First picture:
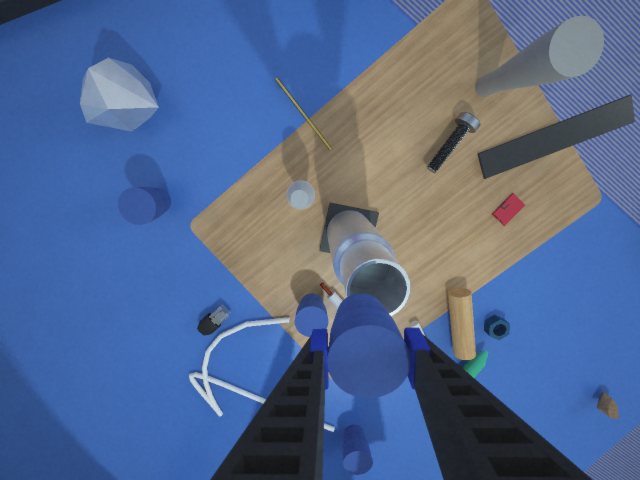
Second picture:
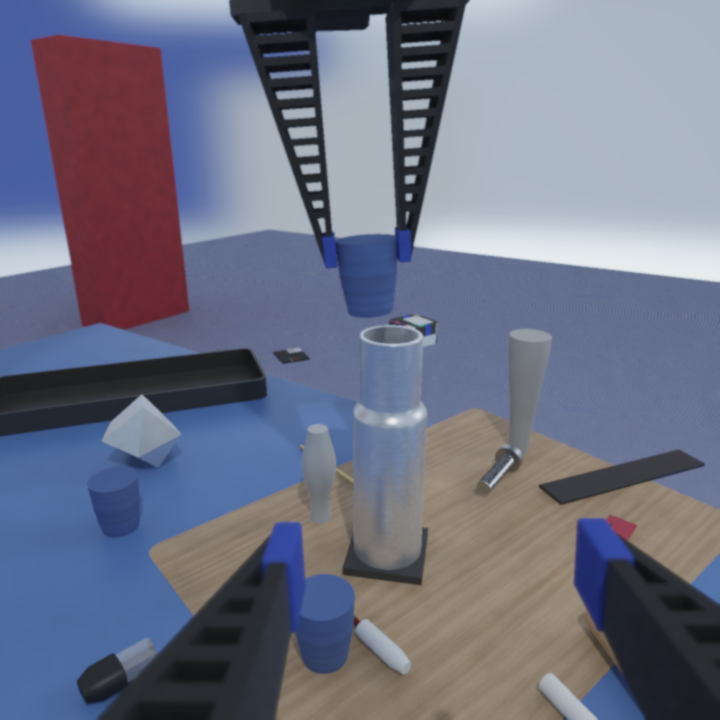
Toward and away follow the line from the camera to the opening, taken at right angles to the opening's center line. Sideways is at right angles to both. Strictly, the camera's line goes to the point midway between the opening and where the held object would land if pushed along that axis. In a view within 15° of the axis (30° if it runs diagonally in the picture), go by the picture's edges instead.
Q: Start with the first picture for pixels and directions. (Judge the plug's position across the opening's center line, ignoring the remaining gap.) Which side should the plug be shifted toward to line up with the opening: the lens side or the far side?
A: the lens side
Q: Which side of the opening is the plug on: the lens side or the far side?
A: the far side
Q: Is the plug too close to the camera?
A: No.
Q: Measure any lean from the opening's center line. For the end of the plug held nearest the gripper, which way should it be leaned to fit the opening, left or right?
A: right
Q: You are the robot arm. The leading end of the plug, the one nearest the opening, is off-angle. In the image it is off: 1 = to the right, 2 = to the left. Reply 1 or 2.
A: 1
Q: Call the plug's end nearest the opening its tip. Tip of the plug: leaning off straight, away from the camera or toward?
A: Away
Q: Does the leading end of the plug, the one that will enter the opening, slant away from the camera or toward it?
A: away
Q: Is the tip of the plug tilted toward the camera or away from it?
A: away
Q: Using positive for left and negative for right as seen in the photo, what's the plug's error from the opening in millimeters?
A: +12.2 mm
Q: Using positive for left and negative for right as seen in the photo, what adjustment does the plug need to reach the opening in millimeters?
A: -12.2 mm
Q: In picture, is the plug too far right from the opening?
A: No
